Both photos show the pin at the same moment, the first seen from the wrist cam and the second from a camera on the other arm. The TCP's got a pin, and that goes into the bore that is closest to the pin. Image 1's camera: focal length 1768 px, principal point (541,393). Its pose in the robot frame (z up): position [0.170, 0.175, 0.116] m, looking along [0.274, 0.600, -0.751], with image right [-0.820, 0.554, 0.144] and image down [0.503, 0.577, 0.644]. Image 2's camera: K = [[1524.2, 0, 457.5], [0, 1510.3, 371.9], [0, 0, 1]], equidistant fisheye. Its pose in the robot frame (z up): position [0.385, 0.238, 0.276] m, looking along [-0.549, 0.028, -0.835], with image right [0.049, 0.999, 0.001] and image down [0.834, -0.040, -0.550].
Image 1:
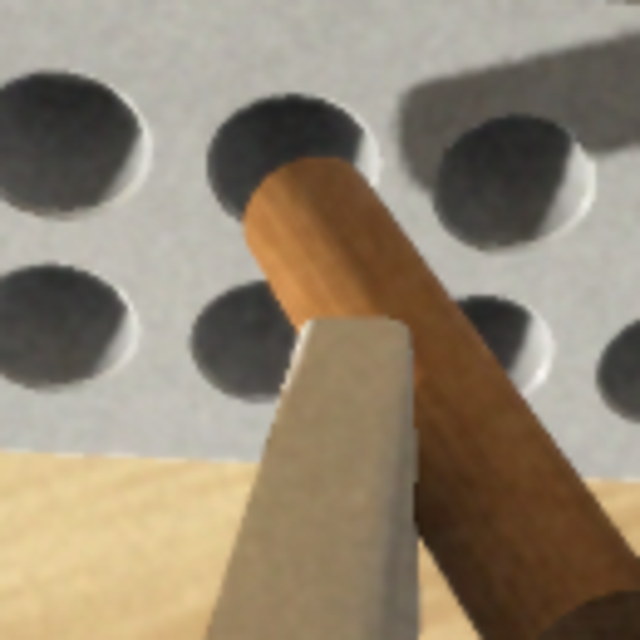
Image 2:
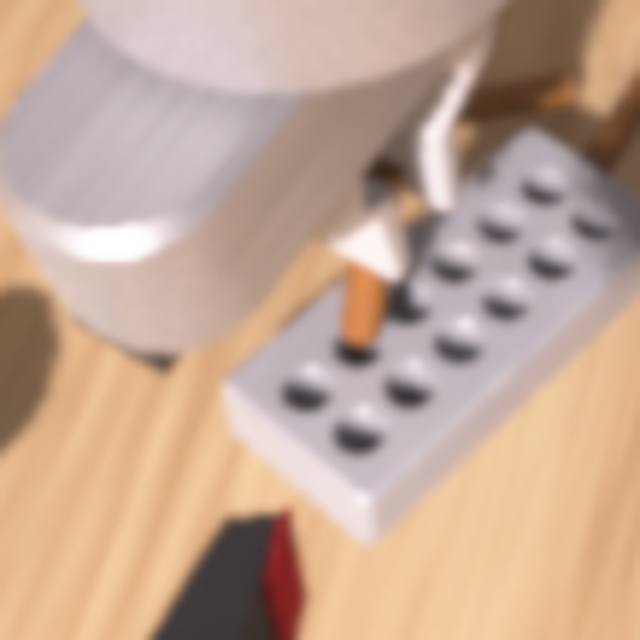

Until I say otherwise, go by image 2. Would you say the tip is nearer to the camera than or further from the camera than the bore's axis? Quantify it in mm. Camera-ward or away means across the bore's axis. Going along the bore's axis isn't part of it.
Further, 0.3 mm

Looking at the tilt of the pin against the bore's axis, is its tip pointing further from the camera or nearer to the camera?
Nearer

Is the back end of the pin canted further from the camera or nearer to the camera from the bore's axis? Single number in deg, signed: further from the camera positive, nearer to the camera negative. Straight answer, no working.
14

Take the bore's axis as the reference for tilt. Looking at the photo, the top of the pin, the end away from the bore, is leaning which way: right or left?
right

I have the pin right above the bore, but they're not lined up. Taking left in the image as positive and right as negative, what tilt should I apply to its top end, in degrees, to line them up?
10°

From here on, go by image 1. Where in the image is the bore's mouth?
(294,167)

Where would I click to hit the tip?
(309,216)

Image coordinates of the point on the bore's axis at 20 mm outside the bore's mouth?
(307,360)

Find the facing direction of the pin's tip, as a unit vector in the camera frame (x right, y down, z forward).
[-0.42, -0.58, 0.69]

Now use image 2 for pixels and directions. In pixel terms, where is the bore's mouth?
(358,346)

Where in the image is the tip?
(360,330)

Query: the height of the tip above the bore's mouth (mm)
5.1 mm

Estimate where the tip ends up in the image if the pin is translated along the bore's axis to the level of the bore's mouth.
(362,344)

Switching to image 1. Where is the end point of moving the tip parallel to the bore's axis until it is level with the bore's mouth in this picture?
(306,172)

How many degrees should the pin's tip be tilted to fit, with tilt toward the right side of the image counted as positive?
17°

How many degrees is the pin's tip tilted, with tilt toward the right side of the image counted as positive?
-17°
